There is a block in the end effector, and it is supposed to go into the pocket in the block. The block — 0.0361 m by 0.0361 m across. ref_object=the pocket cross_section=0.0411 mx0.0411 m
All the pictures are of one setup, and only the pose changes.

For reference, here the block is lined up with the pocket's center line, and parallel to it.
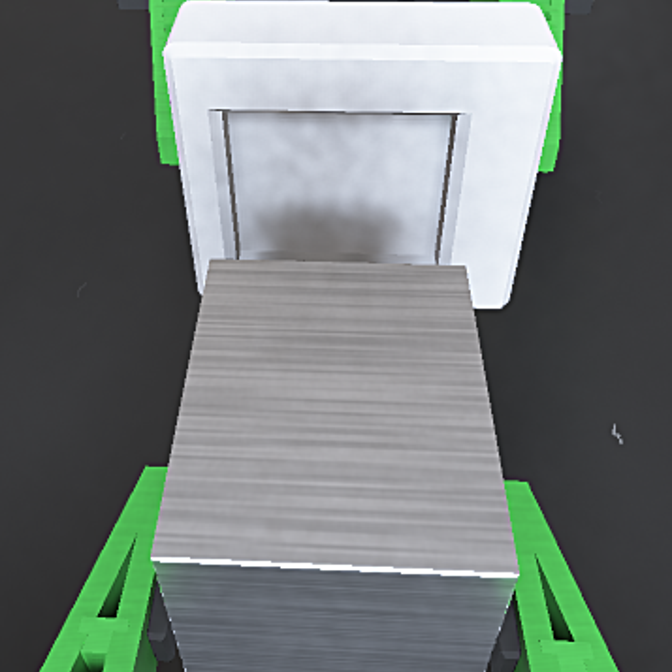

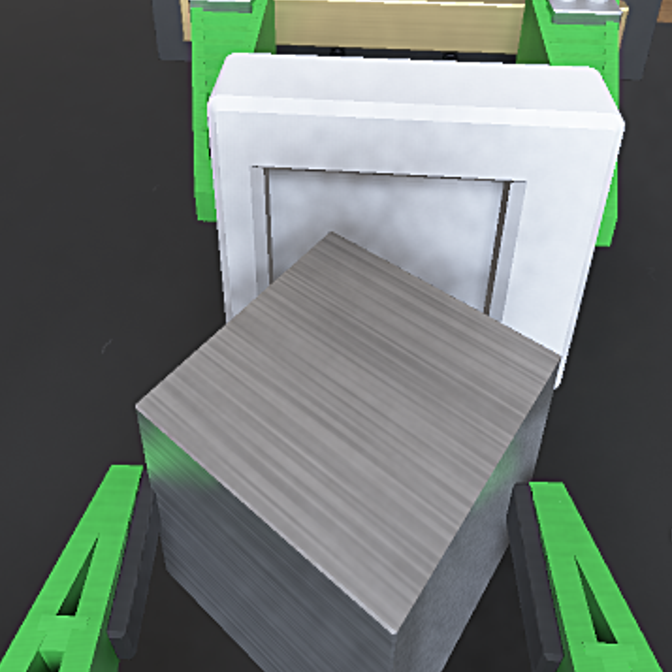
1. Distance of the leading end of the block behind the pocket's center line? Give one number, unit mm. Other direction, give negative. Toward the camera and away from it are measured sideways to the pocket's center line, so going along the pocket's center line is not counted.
-1.5

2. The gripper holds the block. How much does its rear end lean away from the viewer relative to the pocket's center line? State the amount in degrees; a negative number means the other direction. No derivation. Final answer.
-3

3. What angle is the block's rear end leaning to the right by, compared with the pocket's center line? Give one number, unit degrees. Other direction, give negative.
-33

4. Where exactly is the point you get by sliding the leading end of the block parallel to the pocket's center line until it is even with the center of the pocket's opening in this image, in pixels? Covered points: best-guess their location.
(421, 268)

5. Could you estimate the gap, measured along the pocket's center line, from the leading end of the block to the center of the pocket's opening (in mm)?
21.4 mm

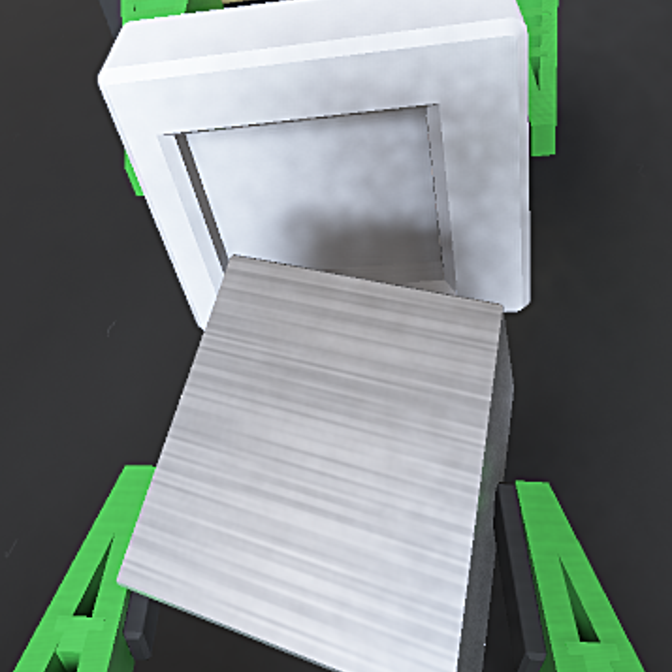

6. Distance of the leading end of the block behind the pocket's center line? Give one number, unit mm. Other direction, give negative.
-1.5

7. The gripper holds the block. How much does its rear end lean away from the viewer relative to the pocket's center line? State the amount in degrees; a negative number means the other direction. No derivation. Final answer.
21

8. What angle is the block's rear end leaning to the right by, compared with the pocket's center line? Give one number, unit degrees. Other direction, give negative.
-14

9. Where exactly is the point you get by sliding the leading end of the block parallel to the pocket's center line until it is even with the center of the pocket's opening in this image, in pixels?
(376, 215)

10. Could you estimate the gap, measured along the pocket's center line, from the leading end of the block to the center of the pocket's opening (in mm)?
21.8 mm

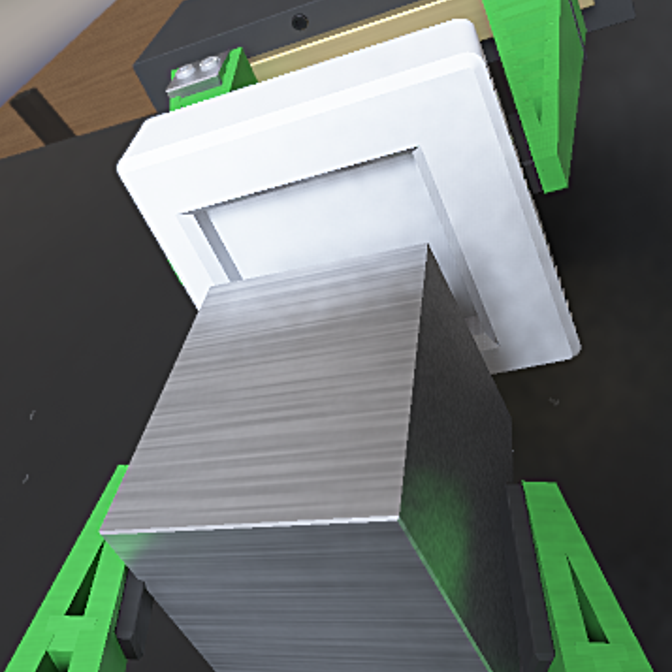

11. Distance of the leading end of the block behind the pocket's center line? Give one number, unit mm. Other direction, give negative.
-2.0

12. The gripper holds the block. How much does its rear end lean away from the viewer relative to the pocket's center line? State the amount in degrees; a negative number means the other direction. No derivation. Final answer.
3

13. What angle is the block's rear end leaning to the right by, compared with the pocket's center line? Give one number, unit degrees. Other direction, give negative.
-6

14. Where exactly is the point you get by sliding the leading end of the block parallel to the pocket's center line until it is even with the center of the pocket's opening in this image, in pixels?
(364, 275)

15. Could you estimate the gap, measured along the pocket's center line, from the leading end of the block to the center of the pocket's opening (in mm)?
17.0 mm

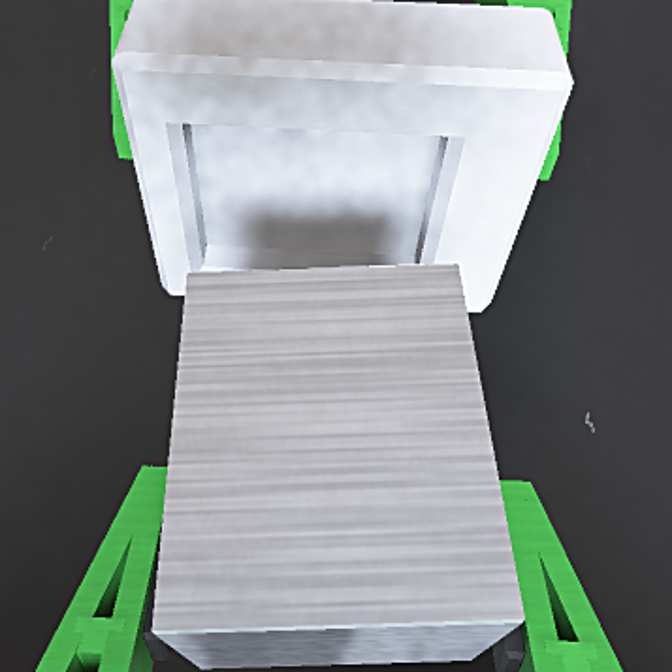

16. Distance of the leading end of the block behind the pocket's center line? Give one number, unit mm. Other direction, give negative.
-0.2

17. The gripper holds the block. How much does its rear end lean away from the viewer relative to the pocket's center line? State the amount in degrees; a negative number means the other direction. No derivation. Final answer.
3

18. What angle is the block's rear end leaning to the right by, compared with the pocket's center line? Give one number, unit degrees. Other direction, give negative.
4

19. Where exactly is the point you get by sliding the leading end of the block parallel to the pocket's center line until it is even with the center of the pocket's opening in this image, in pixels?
(327, 217)

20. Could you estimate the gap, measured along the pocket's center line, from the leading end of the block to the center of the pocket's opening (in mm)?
19.4 mm

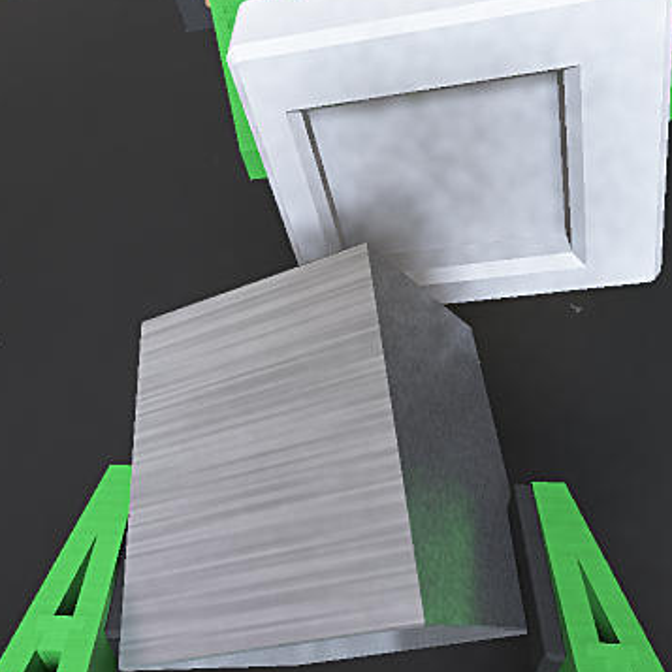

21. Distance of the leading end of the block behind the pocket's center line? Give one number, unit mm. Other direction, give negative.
3.9

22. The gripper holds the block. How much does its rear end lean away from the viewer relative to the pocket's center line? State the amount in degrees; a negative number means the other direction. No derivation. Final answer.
15

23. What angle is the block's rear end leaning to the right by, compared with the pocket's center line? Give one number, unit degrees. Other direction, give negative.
6

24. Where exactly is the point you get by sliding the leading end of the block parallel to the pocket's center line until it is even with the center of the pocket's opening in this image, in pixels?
(319, 215)

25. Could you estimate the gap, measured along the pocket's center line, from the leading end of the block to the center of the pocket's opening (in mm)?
22.1 mm

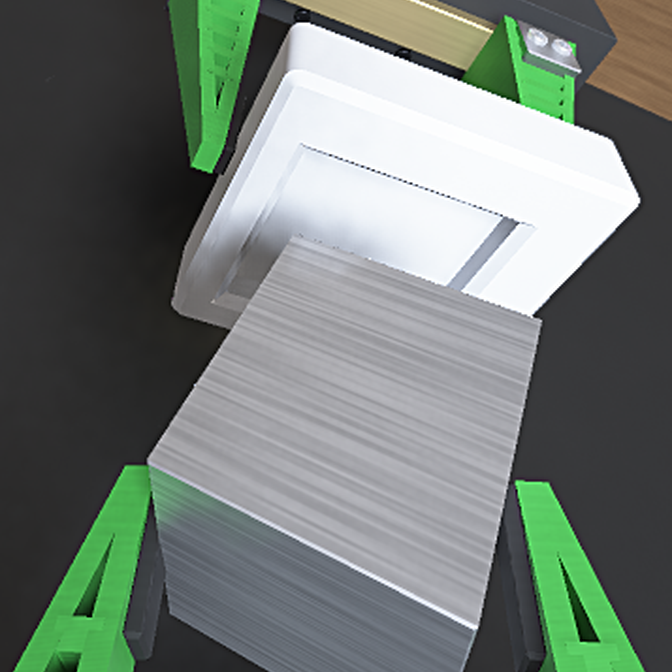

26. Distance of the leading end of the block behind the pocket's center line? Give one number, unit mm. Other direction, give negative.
-6.2

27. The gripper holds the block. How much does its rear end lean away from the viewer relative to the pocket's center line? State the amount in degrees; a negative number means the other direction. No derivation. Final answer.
-5

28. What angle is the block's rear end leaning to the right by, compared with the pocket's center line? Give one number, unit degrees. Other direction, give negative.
-21

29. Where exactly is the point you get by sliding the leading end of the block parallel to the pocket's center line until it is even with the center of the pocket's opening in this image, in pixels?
(391, 243)

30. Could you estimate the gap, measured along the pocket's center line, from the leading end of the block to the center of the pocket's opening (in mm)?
22.3 mm

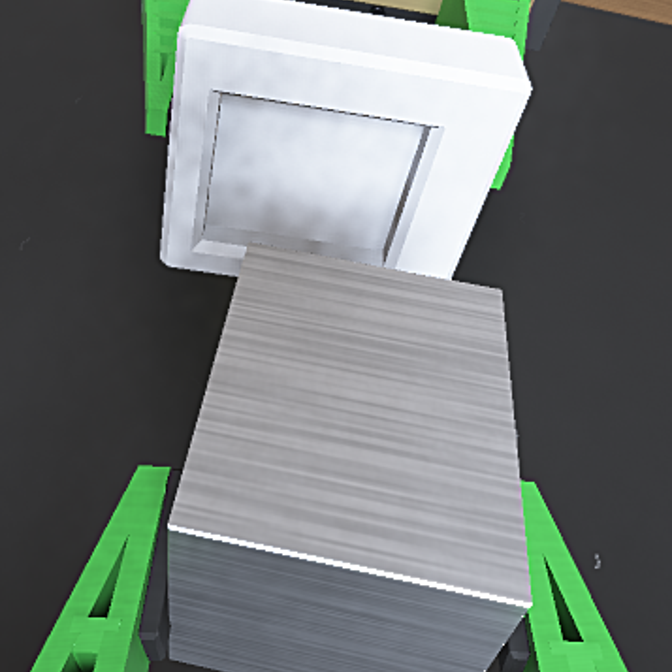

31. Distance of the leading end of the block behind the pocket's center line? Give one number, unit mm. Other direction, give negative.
-6.5

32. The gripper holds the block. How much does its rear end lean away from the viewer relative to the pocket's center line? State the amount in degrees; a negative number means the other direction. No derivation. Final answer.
-1

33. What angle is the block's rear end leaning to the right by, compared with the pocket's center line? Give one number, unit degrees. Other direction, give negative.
-6

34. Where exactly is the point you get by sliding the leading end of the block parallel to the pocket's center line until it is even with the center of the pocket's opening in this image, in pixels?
(353, 172)

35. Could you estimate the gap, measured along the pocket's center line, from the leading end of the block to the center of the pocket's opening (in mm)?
38.5 mm
